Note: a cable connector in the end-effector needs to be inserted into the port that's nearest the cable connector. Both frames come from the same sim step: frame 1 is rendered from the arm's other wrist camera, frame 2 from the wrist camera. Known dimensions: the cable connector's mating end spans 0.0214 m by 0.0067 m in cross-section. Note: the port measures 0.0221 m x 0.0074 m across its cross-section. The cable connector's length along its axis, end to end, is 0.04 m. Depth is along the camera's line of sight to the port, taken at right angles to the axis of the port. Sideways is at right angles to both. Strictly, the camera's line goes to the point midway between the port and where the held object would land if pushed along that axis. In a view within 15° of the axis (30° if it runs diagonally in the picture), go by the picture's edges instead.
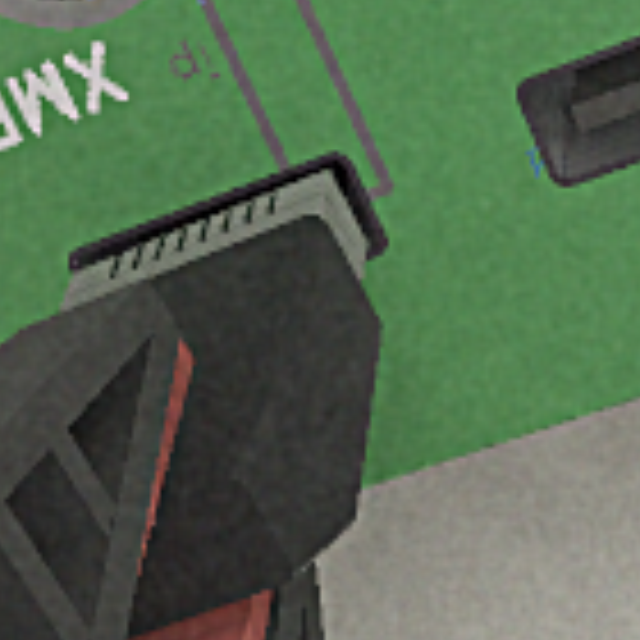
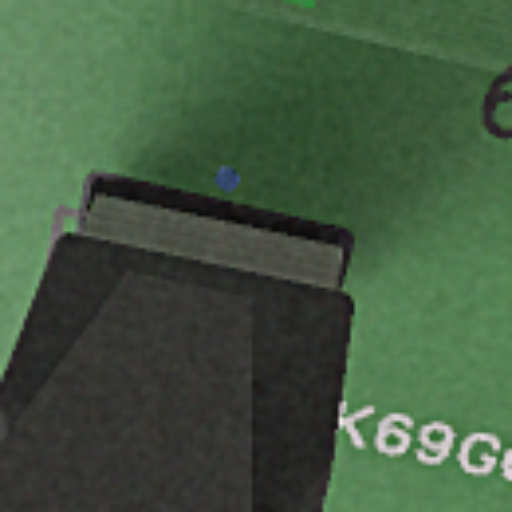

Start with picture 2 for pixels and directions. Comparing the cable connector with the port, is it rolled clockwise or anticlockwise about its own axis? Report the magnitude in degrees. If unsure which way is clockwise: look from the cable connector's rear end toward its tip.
1.5° anticlockwise

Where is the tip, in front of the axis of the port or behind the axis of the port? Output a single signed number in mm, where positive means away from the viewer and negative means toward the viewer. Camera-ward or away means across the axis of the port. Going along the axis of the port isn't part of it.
0.2
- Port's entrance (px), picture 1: (226, 252)
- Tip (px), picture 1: (218, 258)
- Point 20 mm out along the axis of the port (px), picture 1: (176, 376)
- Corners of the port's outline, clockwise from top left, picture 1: (72, 258), (341, 157), (382, 246), (117, 342)
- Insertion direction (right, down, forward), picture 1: [0.13, -0.52, 0.85]
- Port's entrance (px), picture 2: (213, 242)
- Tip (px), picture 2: (213, 253)
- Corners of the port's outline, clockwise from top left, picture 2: (92, 175), (348, 235), (329, 306), (80, 248)
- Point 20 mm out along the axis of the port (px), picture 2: (181, 378)
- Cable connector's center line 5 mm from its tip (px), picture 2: (206, 282)
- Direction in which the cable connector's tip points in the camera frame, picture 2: [0.09, -0.57, 0.82]
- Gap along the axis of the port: 1.4 mm
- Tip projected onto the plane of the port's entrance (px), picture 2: (215, 245)
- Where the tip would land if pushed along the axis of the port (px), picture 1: (221, 250)
